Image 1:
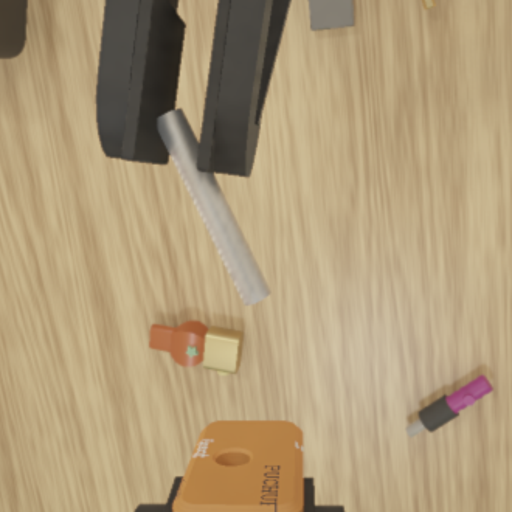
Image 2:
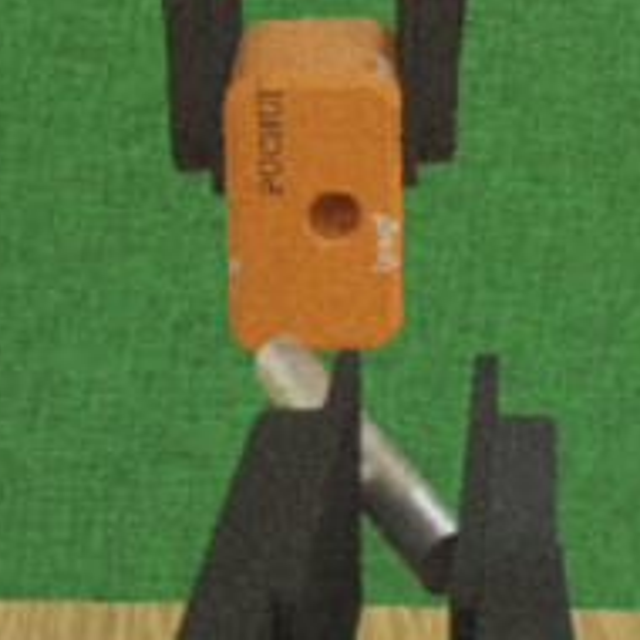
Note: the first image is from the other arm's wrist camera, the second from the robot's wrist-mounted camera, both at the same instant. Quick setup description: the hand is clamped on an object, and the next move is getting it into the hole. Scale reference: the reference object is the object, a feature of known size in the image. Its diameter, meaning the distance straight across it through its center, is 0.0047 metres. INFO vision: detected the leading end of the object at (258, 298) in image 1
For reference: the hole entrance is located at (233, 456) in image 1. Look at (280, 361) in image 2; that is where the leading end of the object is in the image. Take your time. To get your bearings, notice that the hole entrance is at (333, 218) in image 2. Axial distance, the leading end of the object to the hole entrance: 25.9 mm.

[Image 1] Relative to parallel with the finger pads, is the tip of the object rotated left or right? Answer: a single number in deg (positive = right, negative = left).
33
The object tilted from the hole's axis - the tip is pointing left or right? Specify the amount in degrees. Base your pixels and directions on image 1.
Right, 25 degrees
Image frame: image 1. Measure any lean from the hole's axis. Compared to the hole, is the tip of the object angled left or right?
Right.
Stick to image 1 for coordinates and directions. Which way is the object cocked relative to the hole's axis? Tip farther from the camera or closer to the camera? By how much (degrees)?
Farther, 1 degree
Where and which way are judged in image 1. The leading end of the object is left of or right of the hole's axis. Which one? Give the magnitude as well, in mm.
Right, 4 mm
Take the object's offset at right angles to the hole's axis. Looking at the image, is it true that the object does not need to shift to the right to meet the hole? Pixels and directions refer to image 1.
Yes
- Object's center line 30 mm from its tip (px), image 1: (171, 122)
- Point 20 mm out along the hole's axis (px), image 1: (231, 335)
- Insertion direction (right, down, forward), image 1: [0.00, 0.99, 0.10]
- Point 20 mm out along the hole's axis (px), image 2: (329, 322)
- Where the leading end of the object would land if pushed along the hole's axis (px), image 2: (294, 219)
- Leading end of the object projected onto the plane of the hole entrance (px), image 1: (258, 457)
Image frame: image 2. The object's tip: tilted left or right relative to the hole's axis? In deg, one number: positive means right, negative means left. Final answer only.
-25
